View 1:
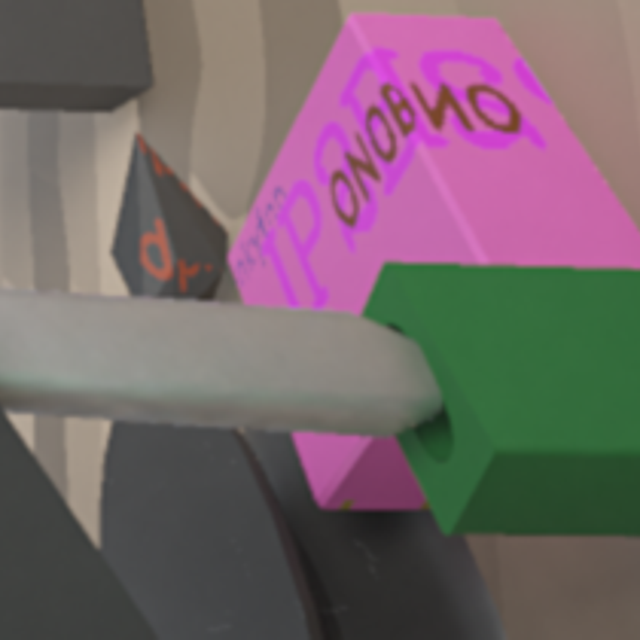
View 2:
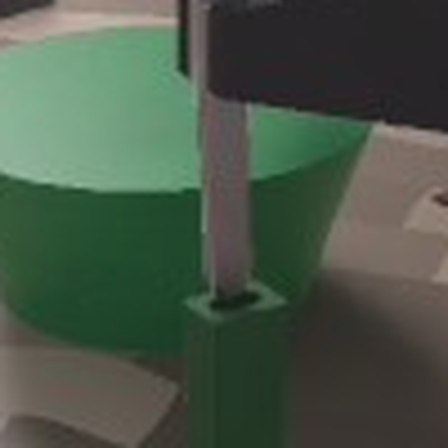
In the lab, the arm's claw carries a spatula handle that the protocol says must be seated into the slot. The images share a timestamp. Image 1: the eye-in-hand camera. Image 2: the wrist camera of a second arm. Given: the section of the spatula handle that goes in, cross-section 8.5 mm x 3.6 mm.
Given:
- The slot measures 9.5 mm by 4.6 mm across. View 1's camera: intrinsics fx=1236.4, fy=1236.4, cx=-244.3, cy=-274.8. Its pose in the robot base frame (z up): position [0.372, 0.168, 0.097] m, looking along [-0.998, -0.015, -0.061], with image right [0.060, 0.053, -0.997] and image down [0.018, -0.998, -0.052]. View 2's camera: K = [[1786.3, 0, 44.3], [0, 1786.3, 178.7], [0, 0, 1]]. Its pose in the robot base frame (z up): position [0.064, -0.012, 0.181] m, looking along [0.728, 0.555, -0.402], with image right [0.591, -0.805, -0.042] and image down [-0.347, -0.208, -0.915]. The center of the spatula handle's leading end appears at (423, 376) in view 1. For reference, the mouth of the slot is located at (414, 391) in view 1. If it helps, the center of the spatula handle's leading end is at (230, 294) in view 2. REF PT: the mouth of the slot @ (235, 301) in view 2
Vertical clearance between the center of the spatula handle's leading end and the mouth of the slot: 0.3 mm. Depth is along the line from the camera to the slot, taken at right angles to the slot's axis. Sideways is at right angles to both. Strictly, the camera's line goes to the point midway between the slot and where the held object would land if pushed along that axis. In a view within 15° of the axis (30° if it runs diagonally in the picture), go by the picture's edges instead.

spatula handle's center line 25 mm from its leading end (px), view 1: (63, 352)
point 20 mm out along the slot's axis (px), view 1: (135, 385)
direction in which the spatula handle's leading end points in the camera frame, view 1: [1.00, 0.07, 0.01]
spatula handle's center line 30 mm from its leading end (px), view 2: (222, 128)
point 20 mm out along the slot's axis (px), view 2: (235, 190)
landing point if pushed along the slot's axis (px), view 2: (230, 295)
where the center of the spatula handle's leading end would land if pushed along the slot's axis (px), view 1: (427, 376)

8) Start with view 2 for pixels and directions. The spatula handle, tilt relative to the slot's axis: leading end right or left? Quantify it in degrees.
right, 2°

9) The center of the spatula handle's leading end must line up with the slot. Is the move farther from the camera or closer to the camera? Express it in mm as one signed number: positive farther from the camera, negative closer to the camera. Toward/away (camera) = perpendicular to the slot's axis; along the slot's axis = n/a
-2

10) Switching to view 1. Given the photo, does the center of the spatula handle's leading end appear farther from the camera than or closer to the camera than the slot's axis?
closer

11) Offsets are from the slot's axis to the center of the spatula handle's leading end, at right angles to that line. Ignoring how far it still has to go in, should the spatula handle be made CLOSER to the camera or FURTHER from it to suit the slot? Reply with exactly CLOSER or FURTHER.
FURTHER

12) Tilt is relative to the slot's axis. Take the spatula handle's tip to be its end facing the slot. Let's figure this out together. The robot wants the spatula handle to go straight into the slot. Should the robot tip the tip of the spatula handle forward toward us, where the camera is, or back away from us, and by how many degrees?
Back away from us, 2 degrees.

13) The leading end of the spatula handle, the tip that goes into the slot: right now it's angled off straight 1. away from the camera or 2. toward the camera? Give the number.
2
